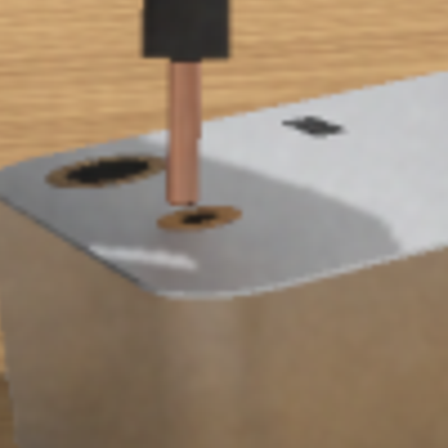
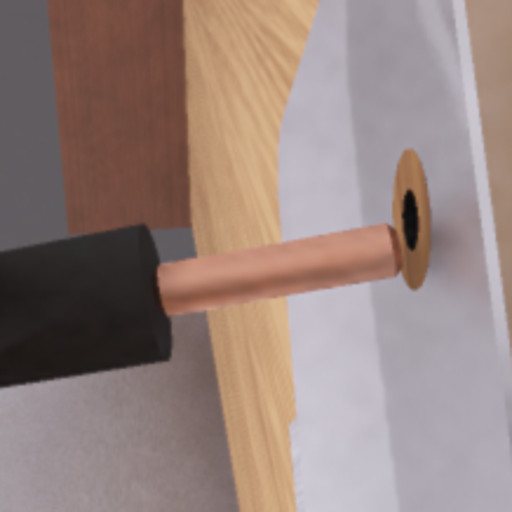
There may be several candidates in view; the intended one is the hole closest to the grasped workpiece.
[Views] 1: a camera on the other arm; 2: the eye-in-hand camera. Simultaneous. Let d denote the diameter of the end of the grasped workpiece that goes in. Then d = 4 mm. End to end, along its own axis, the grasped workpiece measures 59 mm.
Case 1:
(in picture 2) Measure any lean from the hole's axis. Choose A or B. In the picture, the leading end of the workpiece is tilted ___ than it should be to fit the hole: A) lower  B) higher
B
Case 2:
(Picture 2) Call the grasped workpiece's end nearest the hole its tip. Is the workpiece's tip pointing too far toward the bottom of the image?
No
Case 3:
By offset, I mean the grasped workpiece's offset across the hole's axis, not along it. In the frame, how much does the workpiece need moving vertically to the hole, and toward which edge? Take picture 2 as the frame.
2.0 mm, toward the top edge
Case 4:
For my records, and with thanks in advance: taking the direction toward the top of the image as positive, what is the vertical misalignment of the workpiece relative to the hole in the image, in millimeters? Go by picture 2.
-2.0 mm
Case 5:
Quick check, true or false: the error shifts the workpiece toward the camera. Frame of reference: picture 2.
True
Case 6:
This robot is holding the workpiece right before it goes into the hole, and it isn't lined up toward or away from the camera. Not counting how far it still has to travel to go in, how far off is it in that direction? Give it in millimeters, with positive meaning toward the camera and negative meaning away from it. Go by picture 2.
+1.6 mm
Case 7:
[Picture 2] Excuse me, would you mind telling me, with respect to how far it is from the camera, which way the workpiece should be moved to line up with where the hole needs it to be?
Farther from the camera
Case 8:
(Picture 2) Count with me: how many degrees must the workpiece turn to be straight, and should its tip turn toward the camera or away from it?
9 degrees, away from the camera.
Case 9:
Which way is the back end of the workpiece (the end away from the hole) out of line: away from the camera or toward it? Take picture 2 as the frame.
Away from the camera
